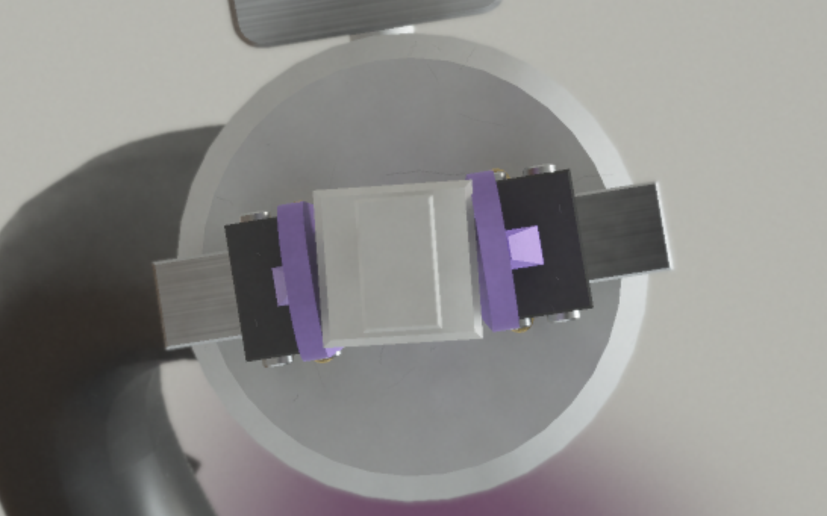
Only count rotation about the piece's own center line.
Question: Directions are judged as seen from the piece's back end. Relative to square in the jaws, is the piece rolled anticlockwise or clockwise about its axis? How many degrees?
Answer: 5 deg anticlockwise
